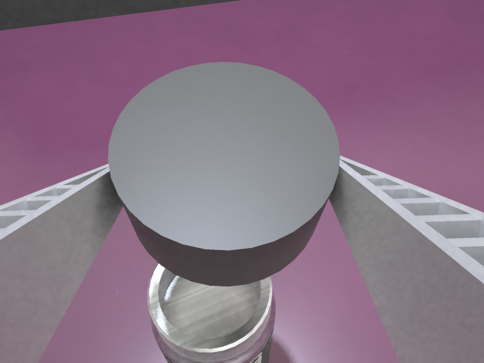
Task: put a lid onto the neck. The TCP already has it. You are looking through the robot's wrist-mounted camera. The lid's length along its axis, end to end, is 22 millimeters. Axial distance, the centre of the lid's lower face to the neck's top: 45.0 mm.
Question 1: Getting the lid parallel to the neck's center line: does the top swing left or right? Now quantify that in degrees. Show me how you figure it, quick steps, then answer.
Bottom at (225, 194)
20 mm back along its center line: (225, 148)
If it were straight, that would be at (221, 139)
The difference has a component of 2.2 px right
At about 4.57 px/mm, that's 2.2 / 4.57 = 0.5 mm
Its top leans asin(0.5 / 20) = 1° that way, so its bottom points left
Answer: Left, 1°
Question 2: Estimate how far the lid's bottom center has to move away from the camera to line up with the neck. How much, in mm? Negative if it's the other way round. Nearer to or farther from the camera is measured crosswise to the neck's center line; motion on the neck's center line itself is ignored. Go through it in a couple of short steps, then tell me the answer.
Bottom at (225, 194), neck at (209, 286)
Gap along the axis ≈ 45.0 mm
Pushed straight on, it lands at (230, 271)
Its miss has a component of 11.5 px away from the camera
Scale that way ≈ 2.71 px/mm
Offset = 11.5 / 2.71 = 4.2 mm
Answer: -4.2
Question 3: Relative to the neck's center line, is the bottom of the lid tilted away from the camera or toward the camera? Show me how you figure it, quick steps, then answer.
If it were straight, the lid would be seen about 37° from end-on
It's seen about 30° from end-on
Its top leans 37 - 30 = 7° toward the camera, so its bottom points away from the camera
Answer: Away
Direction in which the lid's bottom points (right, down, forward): [-0.03, 0.52, 0.85]
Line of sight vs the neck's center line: 24°
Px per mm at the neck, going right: 3.0
